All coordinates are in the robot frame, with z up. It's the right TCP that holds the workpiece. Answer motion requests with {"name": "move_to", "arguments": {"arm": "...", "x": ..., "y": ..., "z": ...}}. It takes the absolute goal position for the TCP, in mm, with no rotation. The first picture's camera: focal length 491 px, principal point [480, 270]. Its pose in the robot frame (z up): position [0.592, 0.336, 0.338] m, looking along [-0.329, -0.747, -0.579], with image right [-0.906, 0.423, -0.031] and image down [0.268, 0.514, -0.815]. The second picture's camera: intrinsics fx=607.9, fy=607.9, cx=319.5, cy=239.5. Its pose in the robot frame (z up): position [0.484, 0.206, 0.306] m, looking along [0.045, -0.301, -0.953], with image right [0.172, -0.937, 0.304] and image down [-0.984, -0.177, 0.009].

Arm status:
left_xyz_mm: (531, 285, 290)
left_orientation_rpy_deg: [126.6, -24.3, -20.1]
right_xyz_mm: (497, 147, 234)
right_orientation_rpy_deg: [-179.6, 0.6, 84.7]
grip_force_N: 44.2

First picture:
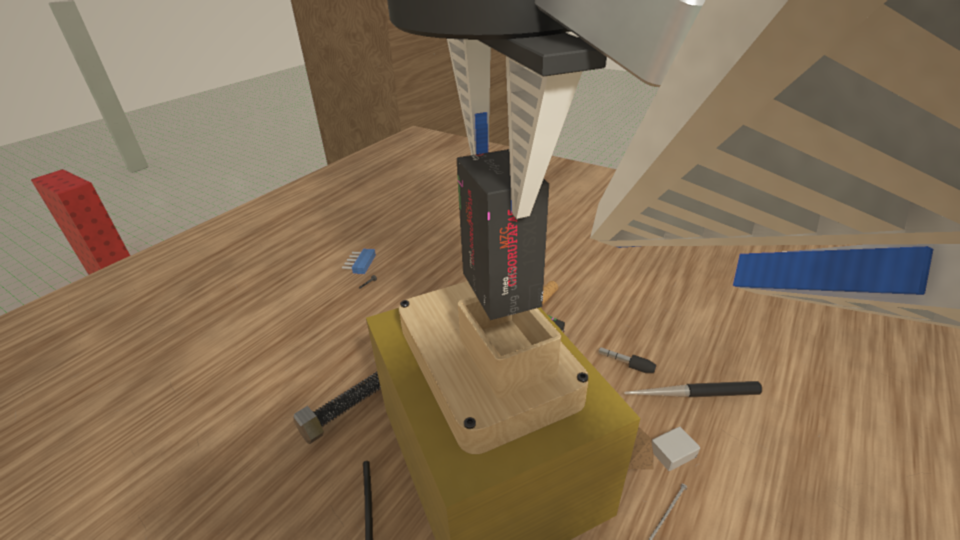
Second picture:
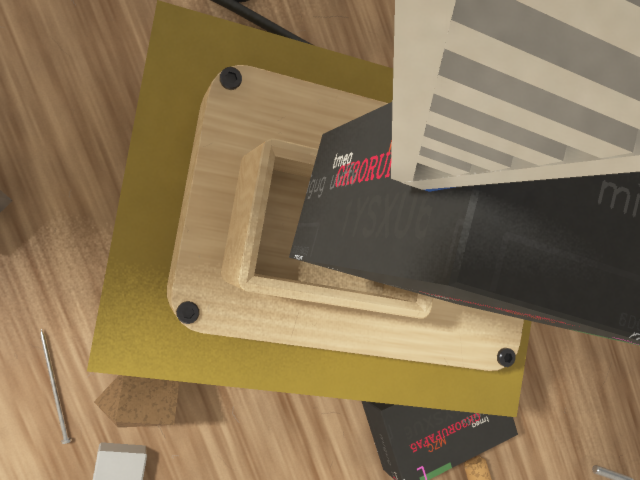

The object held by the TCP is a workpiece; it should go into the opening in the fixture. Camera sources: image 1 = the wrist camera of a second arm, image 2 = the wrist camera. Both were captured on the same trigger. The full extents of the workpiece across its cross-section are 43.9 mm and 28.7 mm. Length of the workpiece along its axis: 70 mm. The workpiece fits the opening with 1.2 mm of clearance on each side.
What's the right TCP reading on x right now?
497 mm
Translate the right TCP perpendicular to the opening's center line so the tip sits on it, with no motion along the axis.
{"name": "move_to", "arguments": {"arm": "right", "x": 494, "y": 149, "z": 234}}
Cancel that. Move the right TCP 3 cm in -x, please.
{"name": "move_to", "arguments": {"arm": "right", "x": 467, "y": 147, "z": 234}}
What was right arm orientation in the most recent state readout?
[-179.6, 0.6, 84.7]
